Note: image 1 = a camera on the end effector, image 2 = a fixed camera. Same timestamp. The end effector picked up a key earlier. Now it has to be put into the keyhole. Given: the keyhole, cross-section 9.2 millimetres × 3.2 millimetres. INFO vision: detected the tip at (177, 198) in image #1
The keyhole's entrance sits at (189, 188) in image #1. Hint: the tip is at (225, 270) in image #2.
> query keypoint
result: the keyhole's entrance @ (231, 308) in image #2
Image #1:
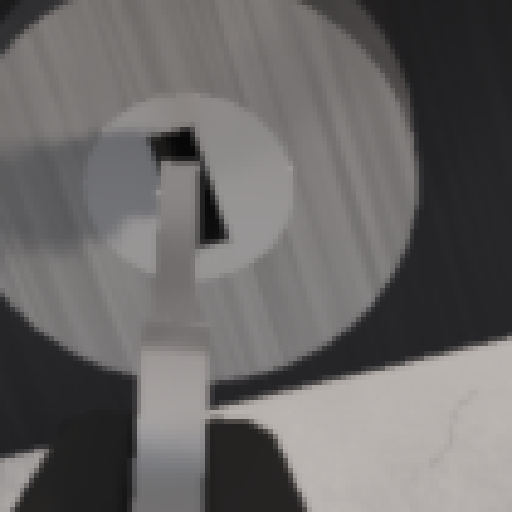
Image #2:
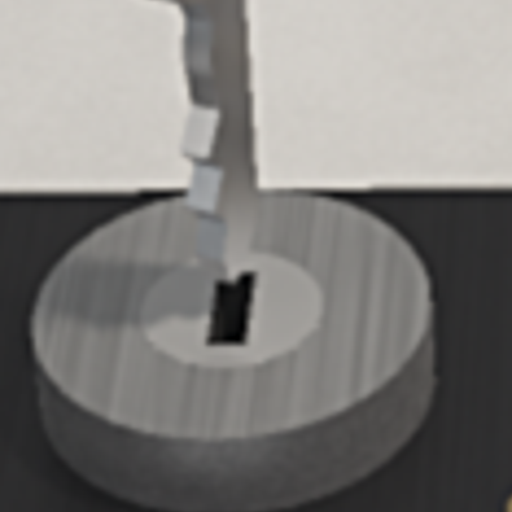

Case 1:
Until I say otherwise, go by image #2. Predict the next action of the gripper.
Twist the key 20.2° anticlockwise, as seen from its tail end. Move the key 1.0 mm nearer to the camera. Then guide it straight in.
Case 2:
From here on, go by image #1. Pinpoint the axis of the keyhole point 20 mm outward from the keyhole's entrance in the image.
(179, 339)
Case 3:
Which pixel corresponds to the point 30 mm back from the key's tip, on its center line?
(167, 442)
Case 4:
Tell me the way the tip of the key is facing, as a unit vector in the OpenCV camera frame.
[-0.03, -0.57, 0.82]
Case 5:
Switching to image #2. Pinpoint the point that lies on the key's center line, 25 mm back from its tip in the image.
(207, 4)
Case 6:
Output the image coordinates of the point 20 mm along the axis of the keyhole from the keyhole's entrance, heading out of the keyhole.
(214, 98)
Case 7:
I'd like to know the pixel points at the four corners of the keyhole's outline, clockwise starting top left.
(217, 272), (257, 272), (246, 345), (205, 346)
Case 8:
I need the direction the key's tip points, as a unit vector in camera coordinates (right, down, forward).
[0.03, 0.91, 0.41]
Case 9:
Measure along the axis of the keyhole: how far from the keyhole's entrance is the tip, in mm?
3.0 mm
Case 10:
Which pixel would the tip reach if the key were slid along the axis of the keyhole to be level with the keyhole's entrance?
(227, 300)
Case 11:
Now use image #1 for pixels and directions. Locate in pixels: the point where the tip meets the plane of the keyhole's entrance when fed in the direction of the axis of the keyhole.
(178, 177)
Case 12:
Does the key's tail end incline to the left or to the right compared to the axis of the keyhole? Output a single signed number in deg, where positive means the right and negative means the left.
0.7
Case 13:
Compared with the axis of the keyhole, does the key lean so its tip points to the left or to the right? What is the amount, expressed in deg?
left, 0.7°
